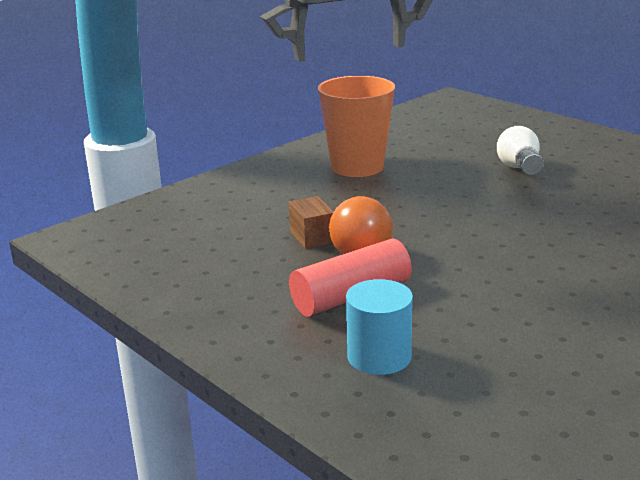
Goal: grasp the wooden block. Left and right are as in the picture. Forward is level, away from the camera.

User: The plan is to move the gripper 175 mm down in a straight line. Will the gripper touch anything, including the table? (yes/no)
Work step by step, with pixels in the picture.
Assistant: Path of the gripper's tip: (350, 52) to (353, 223)
Height above the table: 188 mm to 13 mm
After 156 mm, a finger hits the wooden block at (302, 212).
Answer: yes
